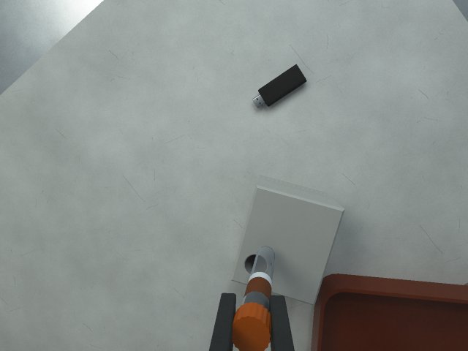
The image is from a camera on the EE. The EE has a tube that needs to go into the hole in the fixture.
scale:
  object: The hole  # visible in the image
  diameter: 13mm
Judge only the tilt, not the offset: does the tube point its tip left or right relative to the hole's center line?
right
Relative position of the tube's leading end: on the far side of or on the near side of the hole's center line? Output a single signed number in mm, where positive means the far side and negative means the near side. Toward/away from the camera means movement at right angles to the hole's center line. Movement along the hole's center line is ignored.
-10
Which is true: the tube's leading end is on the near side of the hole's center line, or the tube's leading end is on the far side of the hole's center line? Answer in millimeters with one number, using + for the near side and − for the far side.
10
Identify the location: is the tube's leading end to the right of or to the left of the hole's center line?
right
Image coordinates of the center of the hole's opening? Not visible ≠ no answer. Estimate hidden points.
[255, 265]
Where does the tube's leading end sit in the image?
[265, 254]
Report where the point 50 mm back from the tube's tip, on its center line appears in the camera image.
[257, 298]
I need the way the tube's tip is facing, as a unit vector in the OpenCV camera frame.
[0.17, -0.09, 0.98]
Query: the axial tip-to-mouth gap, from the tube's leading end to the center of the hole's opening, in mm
7 mm
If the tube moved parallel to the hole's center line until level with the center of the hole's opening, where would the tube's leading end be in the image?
[265, 249]
